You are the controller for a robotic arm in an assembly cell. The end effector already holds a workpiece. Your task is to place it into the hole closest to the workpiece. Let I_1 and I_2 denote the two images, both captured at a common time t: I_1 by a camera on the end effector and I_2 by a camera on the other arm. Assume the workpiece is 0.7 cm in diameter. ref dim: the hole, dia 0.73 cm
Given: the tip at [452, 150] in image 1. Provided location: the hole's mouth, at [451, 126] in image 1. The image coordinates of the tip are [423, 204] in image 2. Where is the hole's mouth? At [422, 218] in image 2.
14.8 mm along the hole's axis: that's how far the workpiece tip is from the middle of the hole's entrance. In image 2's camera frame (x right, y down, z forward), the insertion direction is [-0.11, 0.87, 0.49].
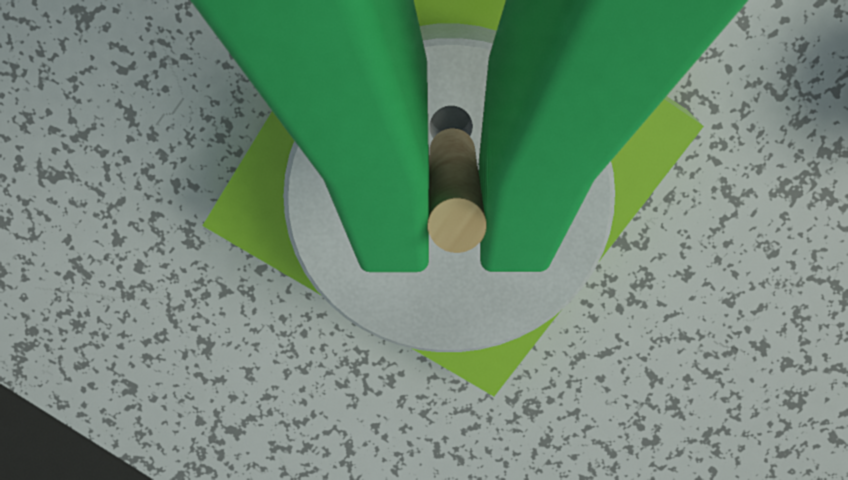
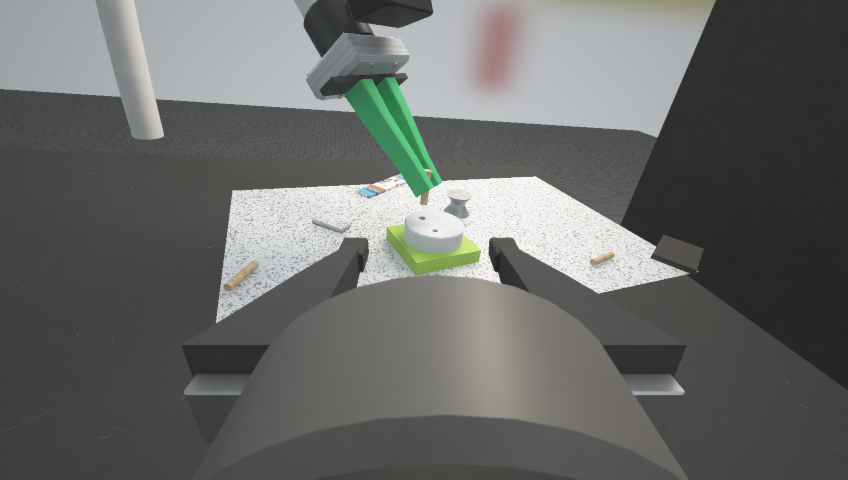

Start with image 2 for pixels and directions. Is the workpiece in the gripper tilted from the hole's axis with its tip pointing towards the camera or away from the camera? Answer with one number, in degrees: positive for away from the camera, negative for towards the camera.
0

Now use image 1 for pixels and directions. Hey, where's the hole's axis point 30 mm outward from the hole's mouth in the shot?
[454, 180]

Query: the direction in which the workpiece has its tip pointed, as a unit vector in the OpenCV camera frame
[0.01, -0.36, 0.93]

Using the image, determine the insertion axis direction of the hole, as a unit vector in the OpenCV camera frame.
[0.01, -0.36, 0.93]

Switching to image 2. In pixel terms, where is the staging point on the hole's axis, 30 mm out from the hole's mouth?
[425, 189]

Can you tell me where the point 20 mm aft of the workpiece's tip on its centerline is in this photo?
[426, 184]

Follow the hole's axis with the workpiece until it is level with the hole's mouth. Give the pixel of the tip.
[422, 218]

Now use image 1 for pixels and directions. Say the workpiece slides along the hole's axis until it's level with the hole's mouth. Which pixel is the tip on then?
[450, 126]
